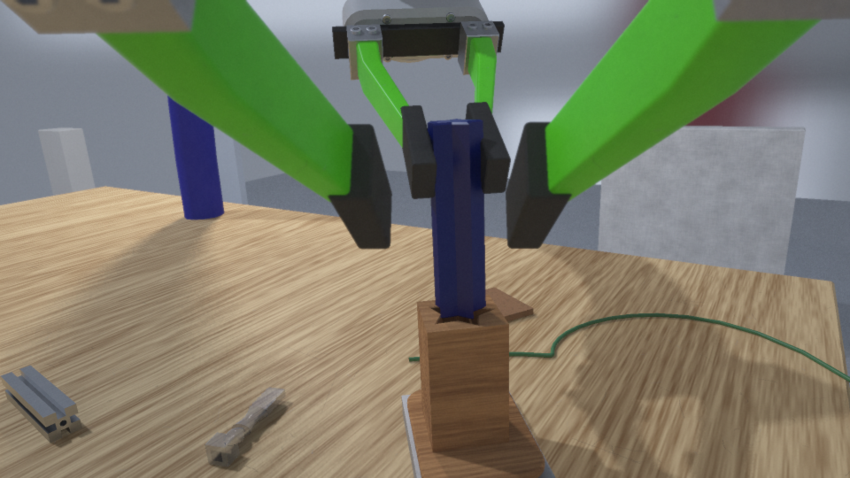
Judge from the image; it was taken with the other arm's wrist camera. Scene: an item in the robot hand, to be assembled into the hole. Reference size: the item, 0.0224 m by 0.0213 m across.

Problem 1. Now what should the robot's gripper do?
Shift the item 1.4 mm nearer to the camera. Then push it straight in.
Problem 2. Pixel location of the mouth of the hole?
[460, 312]
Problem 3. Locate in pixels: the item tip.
[459, 310]
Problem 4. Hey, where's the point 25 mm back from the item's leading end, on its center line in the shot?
[457, 256]
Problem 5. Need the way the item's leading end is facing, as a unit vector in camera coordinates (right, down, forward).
[0.05, 0.96, 0.28]
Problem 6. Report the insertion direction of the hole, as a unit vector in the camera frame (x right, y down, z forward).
[0.04, 0.96, 0.28]
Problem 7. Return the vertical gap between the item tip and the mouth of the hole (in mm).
0.2
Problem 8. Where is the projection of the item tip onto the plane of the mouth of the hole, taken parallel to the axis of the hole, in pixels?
[459, 311]
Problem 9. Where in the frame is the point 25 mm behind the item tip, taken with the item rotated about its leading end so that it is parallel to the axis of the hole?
[458, 256]
